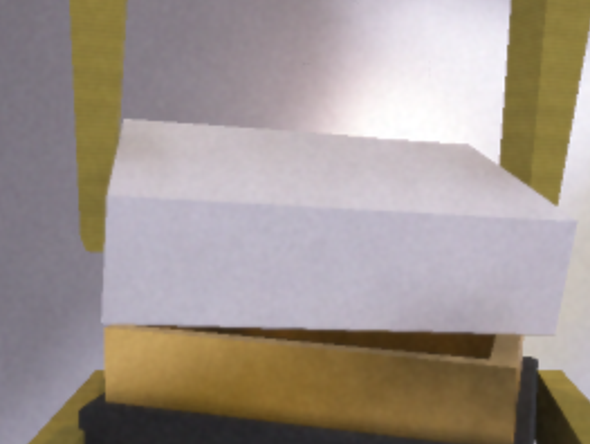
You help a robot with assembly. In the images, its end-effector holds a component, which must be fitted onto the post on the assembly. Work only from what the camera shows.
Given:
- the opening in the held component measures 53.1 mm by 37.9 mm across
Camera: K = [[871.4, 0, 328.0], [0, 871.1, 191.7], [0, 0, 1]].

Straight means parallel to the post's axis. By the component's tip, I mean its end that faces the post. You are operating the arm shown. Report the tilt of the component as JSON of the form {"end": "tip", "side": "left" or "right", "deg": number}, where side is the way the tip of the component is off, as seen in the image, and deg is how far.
{"end": "tip", "side": "left", "deg": 5}
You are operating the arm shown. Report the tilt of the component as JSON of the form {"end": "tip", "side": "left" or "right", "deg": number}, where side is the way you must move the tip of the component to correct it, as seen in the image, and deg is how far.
{"end": "tip", "side": "right", "deg": 5}
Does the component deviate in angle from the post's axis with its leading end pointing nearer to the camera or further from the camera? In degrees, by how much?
Further, 9°
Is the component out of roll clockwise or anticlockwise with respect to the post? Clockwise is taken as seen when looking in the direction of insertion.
Anticlockwise
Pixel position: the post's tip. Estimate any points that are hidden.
[334, 311]
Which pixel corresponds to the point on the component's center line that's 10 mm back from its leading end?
[320, 201]
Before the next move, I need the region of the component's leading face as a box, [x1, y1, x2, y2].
[101, 214, 554, 336]
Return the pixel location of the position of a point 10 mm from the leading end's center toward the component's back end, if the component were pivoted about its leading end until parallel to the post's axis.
[314, 199]
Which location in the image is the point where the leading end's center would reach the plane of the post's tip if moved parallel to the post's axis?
[312, 308]
